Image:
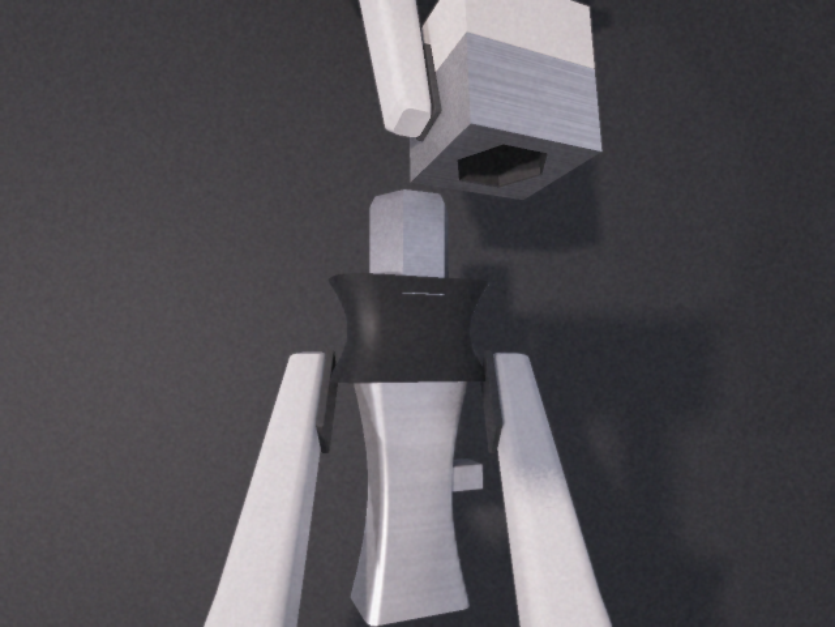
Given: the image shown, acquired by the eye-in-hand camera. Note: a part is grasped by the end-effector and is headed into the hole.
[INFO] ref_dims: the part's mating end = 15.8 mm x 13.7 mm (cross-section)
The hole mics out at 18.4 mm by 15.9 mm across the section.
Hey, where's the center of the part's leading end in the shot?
(410, 200)
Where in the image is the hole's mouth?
(501, 167)
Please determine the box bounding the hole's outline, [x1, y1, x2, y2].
[459, 146, 545, 186]
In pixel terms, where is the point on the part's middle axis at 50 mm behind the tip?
(409, 469)
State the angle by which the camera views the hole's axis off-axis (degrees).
65°
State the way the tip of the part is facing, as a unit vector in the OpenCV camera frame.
[0.00, -1.00, 0.08]
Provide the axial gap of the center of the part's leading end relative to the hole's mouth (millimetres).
6.4 mm
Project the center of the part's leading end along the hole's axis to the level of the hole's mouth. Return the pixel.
(409, 169)
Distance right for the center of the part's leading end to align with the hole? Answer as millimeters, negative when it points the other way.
+17.5
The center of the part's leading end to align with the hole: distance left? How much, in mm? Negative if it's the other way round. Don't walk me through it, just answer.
-17.5
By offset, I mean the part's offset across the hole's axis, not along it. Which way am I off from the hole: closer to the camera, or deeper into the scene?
Closer to the camera.
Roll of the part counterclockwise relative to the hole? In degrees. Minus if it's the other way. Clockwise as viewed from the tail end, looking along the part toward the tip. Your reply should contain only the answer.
+2
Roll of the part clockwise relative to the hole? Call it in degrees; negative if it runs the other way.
-2
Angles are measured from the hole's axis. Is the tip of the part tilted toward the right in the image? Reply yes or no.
yes
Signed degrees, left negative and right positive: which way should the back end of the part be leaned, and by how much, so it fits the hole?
+2°
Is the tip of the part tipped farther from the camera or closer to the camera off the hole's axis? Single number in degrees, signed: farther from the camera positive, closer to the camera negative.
-5
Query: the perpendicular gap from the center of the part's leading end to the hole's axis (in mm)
17.6 mm
